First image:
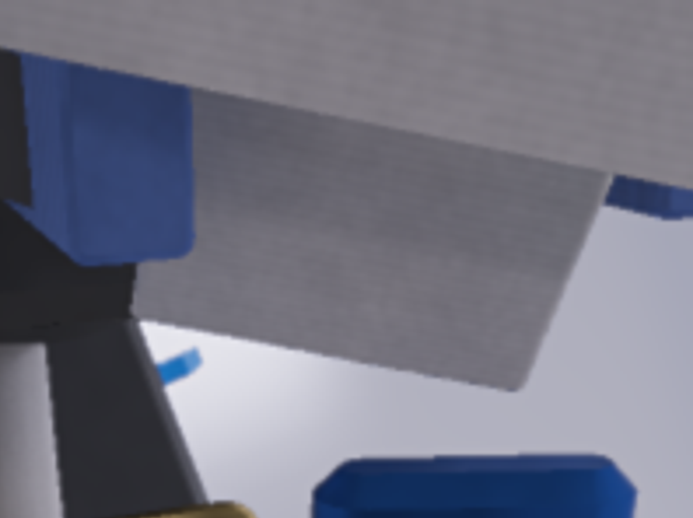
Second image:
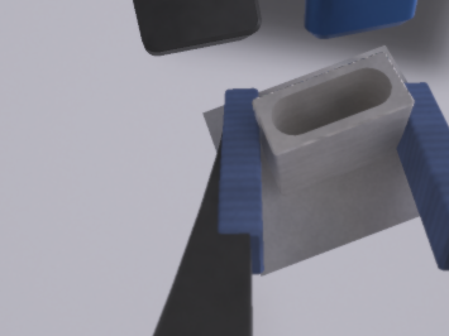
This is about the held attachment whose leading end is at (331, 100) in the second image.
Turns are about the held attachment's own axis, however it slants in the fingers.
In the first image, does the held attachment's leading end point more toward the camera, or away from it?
Away
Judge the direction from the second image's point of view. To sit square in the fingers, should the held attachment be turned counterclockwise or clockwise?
Clockwise
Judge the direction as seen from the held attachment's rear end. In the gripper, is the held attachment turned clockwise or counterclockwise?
Clockwise
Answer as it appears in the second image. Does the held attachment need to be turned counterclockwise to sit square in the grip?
No
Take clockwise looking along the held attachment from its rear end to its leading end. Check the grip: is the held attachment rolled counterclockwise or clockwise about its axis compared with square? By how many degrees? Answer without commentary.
Clockwise, 18°
